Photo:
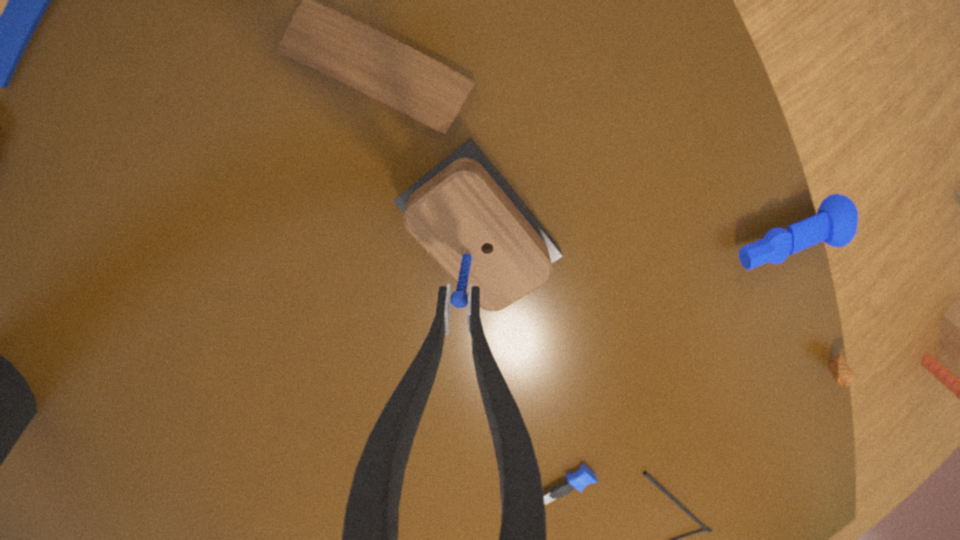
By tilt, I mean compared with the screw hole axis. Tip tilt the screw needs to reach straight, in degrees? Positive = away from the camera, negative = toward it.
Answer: +15°
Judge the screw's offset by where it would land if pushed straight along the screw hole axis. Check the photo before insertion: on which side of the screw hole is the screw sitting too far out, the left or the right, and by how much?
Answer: The left, 7.9 mm
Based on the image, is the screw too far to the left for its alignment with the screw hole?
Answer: Yes
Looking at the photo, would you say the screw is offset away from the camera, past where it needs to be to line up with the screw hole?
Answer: Yes
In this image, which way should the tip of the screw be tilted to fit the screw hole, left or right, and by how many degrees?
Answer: Left, 6 degrees
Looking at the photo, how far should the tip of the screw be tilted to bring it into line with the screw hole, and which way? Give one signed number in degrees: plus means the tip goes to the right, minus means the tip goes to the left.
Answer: -6°
